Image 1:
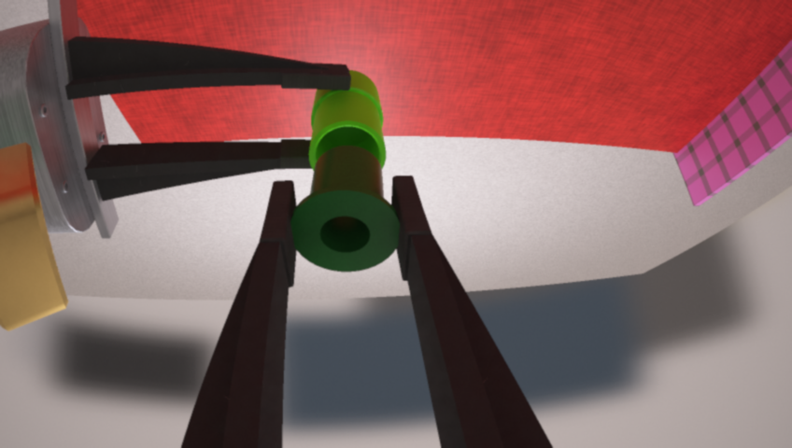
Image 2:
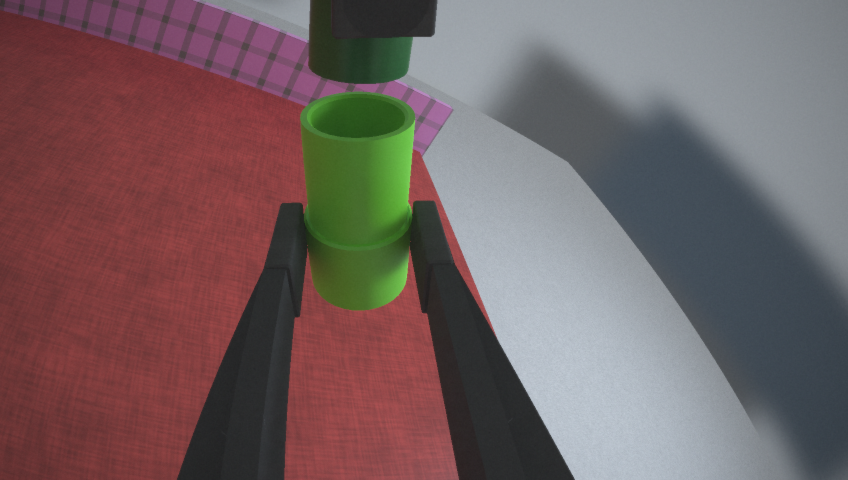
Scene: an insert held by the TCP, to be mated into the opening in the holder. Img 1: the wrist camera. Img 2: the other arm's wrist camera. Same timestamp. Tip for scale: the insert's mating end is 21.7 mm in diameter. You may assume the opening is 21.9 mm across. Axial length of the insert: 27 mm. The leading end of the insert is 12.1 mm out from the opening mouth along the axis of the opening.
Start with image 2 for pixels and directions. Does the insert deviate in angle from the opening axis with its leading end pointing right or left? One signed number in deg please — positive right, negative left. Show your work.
Leading end at (358, 64)
10 mm back along its center line: (362, 20)
If it were straight, that would be at (359, 19)
The difference has a component of 2.6 px right
At about 4.87 px/mm, that's 2.6 / 4.87 = 0.5 mm
Its tail end leans asin(0.5 / 10) = 3° that way, so its leading end points left
=> -3

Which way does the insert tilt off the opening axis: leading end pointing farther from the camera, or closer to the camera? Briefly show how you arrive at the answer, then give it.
Leading end at (358, 64)
10 mm back along its center line: (362, 20)
If it were straight, that would be at (359, 19)
The difference has a component of 0.4 px closer to the camera
At about 1.04 px/mm, that's 0.4 / 1.04 = 0.4 mm
Its tail end leans asin(0.4 / 10) = 2° that way, so its leading end points farther from the camera
=> Farther

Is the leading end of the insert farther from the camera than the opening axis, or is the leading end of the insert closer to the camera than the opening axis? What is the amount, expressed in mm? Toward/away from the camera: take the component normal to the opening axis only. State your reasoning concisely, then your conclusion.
Image 2: leading end at (358, 64), opening at (357, 113)
Image 1: leading end at (348, 175), opening at (347, 156)
Let g be the gap along the axis, d the offset away from image 2's camera, and s the offset to the right in image 2
s ≈ 0.0 mm
In image 2 it looks 10.9 mm out along the axis: 0.9 g + 0.43 d = 10.9
In image 1 it looks 0.0 mm across the axis (right is positive): 0.99 d - 0.11 s = 0.0
Solving: g = 12.1 mm, d = 0.0 mm
=> 0.0 mm

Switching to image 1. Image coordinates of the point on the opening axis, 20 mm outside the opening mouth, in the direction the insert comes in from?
(348, 189)

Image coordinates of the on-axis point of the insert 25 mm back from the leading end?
(345, 229)

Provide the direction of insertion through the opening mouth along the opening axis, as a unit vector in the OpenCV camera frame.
[-0.11, -0.63, 0.77]

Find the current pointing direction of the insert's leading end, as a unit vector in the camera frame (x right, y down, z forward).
[-0.07, -0.67, 0.74]

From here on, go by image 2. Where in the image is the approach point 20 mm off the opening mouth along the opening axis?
(359, 29)

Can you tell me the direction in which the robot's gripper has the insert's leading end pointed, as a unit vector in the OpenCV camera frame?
[-0.15, 0.71, 0.69]

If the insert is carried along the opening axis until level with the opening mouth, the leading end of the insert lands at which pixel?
(357, 113)

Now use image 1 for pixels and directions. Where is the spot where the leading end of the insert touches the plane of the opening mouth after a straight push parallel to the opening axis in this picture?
(347, 156)

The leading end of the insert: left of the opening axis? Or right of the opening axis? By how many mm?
0.0 mm
